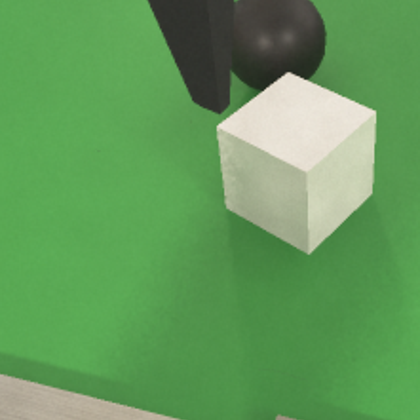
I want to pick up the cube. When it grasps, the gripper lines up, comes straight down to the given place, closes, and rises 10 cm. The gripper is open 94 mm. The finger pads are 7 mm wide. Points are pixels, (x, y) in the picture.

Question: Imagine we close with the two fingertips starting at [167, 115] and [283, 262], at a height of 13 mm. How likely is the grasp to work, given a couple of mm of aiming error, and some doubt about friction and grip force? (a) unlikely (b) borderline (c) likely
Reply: a
